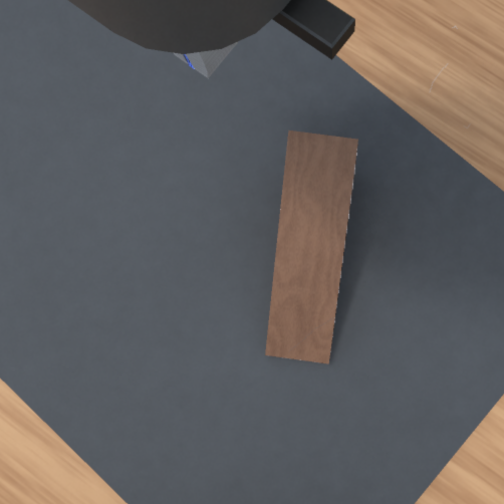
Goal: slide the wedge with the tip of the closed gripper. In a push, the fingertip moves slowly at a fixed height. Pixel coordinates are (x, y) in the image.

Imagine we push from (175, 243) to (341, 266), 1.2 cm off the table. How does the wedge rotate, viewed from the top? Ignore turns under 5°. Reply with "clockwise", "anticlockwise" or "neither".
anticlockwise

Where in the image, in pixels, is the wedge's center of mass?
(314, 227)

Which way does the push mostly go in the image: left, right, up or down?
right
